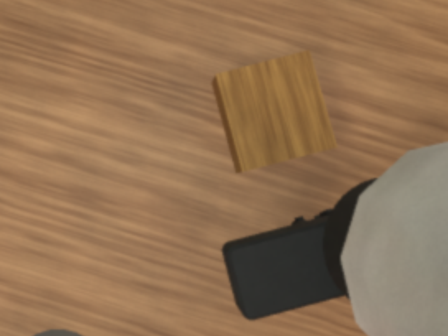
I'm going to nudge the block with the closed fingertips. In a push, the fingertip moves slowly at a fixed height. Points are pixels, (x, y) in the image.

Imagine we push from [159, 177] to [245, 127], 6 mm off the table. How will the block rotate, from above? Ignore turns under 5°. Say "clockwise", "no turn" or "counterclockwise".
no turn
